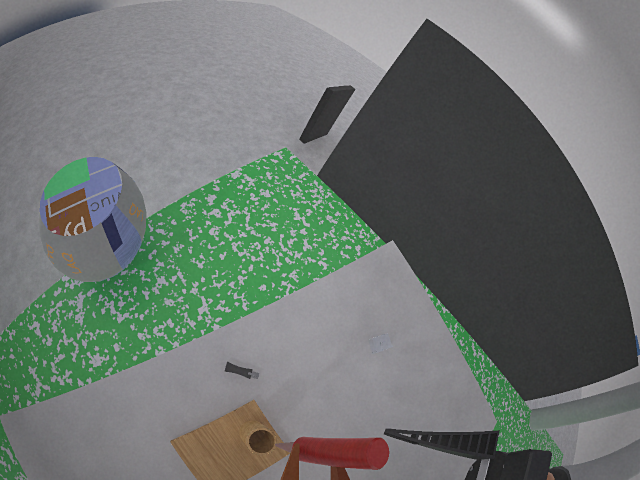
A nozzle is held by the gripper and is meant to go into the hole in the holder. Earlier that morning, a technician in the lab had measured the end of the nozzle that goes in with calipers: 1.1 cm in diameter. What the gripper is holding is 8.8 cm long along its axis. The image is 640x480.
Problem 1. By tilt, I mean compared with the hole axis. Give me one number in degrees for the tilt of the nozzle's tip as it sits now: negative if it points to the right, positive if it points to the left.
+16°
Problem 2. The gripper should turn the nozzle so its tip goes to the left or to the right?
So the tip goes to the right.
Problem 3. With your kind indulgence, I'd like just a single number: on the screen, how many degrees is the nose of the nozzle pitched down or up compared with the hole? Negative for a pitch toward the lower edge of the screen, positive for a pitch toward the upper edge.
-7°
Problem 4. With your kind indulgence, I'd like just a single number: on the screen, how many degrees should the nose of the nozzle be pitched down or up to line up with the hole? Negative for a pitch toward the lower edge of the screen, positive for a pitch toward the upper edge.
+7°
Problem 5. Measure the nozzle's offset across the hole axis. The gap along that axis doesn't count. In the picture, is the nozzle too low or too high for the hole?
It's too low in the picture.
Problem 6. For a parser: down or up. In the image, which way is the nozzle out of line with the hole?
down
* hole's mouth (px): (261, 441)
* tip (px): (276, 444)
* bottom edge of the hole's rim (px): (261, 453)
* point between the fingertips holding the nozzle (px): (315, 450)
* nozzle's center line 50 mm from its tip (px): (324, 451)
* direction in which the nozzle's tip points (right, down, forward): [-0.65, 0.50, 0.57]
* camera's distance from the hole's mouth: 19.8 cm
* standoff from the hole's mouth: 2.8 mm
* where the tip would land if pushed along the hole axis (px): (275, 444)
